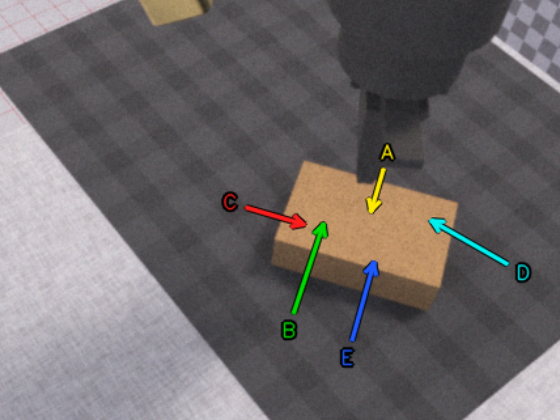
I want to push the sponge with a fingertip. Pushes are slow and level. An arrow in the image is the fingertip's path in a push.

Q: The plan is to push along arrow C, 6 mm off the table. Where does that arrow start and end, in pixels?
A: From (246, 207) to (303, 224)

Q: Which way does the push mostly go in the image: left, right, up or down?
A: right

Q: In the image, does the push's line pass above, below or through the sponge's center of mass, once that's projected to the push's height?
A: Through it

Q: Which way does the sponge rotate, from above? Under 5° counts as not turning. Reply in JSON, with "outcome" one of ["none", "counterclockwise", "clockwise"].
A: {"outcome": "none"}
